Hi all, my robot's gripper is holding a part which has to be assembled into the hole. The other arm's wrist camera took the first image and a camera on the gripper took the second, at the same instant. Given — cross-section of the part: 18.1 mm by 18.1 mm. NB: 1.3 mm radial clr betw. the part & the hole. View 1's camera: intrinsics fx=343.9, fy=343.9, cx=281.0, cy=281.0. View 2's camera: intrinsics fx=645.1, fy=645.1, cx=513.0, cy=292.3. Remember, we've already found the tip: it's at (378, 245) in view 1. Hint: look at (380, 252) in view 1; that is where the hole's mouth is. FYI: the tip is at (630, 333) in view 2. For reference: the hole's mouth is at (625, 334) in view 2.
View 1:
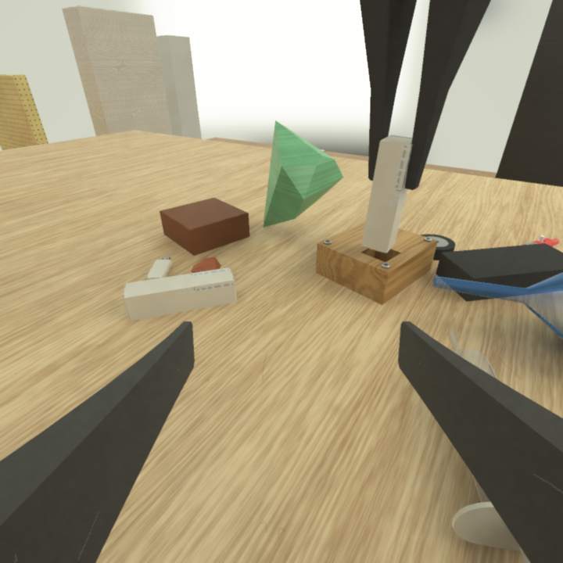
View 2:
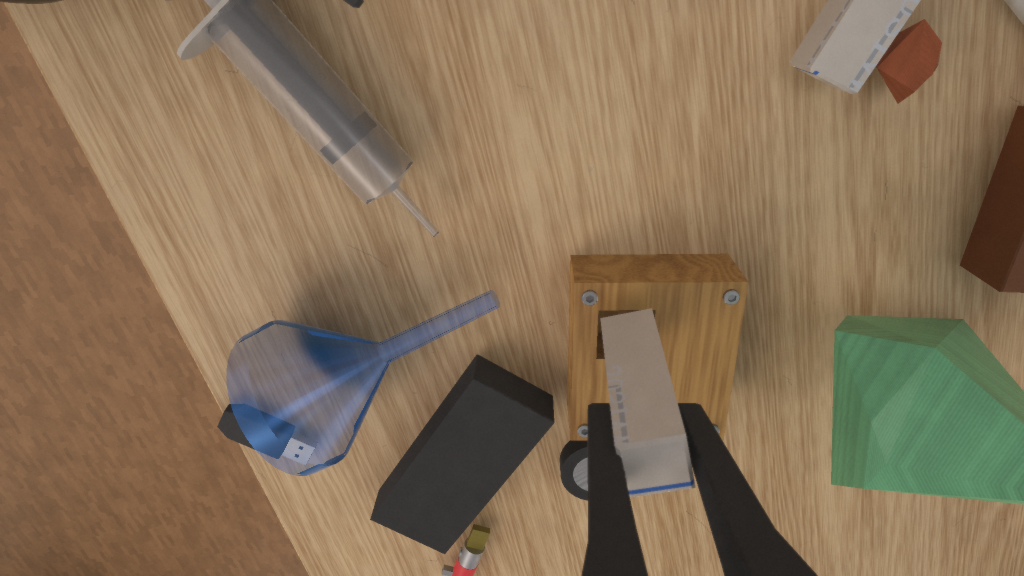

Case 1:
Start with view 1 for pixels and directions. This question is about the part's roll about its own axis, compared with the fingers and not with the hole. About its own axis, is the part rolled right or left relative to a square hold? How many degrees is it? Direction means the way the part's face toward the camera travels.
right, 14°
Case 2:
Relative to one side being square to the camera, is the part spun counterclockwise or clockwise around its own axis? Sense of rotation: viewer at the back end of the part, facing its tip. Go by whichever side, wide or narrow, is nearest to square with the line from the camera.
clockwise
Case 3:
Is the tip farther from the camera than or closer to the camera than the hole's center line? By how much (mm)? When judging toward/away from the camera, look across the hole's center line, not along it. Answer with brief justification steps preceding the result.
View 1: tip at (378, 245), hole at (380, 252)
View 2: tip at (630, 333), hole at (625, 334)
Let g be the gap along the axis, d the offset away from view 1's camera, and s the offset to the right in view 1
s ≈ -2.7 mm
In view 1 it looks 4.6 mm out along the axis: 0.9 g + 0.44 d = 4.6
In view 2 it looks 0.0 mm out along the axis: 0.51 g + 0.84 d + 0.19 s = 0.0
Solving: g = 6.8 mm, d = -3.5 mm
Final answer: closer, 3.5 mm
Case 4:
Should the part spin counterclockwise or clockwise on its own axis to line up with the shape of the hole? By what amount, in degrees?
clockwise, 14°
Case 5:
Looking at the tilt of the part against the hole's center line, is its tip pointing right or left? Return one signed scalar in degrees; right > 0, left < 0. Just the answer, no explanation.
-2
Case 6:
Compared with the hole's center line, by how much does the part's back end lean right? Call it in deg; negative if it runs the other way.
+2
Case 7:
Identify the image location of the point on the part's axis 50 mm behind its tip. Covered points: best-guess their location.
(393, 174)
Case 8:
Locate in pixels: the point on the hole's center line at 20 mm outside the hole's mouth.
(385, 226)
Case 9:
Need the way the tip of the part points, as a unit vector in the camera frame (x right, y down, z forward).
[-0.03, 0.83, 0.56]
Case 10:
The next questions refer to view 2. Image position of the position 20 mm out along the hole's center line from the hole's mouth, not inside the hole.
(633, 364)
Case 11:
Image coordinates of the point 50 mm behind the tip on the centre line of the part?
(646, 420)
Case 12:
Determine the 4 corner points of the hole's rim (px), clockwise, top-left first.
(598, 310), (655, 310), (651, 358), (596, 358)
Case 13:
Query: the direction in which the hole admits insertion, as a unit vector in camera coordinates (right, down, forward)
[0.02, -0.44, 0.90]
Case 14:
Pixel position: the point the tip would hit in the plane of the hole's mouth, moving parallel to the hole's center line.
(627, 324)
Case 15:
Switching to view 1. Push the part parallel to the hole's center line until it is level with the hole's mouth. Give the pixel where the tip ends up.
(376, 254)
